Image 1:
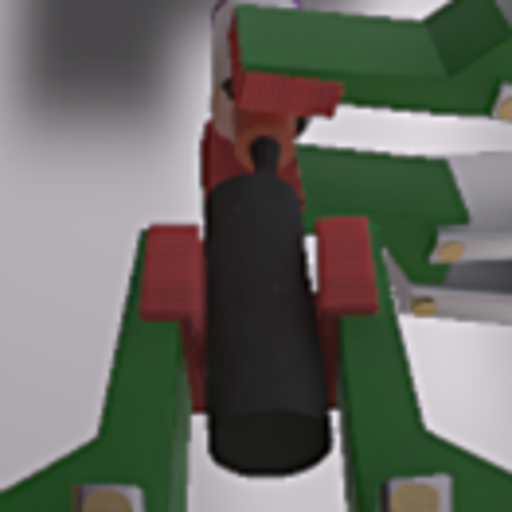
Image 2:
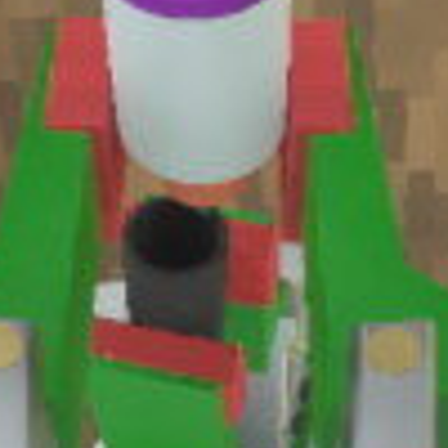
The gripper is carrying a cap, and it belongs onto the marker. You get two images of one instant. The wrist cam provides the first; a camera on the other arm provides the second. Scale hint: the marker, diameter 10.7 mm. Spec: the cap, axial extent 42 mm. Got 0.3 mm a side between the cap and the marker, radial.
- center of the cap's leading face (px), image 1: x=252, y=207
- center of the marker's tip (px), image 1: x=266, y=175
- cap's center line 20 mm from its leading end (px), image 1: x=259, y=307
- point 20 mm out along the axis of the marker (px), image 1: x=271, y=266
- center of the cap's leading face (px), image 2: x=176, y=234
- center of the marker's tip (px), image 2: x=205, y=203
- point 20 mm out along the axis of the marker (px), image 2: x=209, y=283
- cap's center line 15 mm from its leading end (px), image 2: x=176, y=289
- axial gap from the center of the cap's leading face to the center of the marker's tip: 13 mm
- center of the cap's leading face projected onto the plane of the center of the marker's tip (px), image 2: x=171, y=180
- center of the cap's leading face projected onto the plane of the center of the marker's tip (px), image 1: x=250, y=152

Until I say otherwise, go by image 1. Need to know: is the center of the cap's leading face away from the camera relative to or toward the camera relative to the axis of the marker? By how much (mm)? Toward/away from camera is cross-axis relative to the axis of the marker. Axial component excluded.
5 mm toward

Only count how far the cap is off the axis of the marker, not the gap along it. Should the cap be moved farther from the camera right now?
Yes
